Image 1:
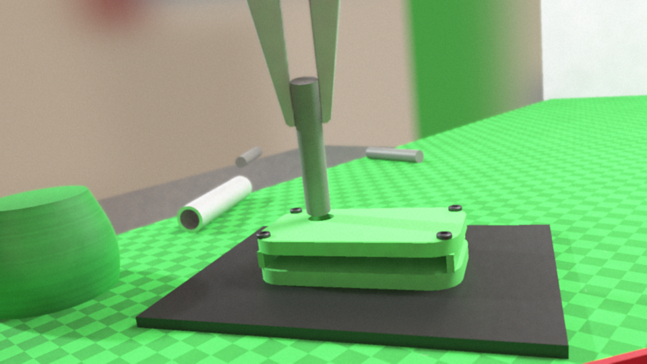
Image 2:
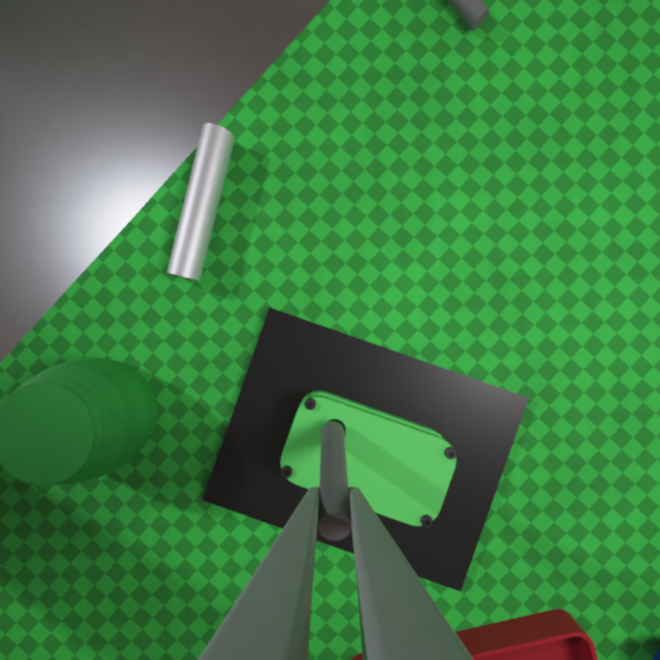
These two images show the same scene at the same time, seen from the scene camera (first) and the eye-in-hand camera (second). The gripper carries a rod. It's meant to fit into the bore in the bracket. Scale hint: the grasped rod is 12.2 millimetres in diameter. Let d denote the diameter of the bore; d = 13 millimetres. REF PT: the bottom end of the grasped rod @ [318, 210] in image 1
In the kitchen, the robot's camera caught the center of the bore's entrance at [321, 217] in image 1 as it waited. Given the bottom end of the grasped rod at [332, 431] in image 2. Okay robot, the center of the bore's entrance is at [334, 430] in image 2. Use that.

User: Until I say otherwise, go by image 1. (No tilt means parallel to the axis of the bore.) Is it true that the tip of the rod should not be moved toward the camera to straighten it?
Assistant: No
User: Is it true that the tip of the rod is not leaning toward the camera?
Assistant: Yes
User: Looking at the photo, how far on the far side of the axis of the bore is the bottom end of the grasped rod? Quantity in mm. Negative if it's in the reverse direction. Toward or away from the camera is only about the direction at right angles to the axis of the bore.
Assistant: 1
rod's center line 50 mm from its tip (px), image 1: [307, 113]
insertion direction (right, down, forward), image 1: [0.11, 0.97, 0.21]
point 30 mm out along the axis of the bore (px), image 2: [334, 448]
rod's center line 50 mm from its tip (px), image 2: [334, 497]
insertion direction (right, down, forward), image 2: [0.01, 0.00, 1.00]
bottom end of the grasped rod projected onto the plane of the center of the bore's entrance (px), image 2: [332, 429]
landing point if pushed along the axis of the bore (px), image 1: [319, 217]
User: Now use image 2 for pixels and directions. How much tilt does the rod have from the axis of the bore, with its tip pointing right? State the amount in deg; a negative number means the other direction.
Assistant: -1
